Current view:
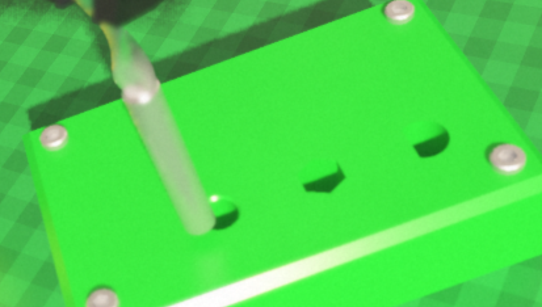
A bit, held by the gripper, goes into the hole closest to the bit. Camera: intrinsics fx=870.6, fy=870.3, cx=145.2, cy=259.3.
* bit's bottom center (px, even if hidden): (200, 223)
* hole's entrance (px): (219, 212)
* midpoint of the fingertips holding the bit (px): (99, 4)
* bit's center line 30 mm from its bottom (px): (131, 70)
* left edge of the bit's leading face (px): (187, 227)
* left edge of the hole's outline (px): (200, 217)
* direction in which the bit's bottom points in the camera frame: [0.31, 0.56, 0.77]
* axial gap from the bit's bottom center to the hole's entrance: 0.23 cm
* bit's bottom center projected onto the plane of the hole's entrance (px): (202, 232)
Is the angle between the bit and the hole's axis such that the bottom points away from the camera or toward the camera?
toward
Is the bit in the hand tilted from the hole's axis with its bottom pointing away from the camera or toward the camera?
toward
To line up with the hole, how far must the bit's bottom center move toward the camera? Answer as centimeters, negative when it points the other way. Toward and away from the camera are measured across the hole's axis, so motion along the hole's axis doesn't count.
-0.28
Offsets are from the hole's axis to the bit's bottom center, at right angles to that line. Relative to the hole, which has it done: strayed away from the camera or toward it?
toward
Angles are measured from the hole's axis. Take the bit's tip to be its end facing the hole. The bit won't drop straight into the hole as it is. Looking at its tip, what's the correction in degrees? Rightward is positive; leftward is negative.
-5°
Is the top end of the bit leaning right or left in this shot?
Left.
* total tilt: 6°
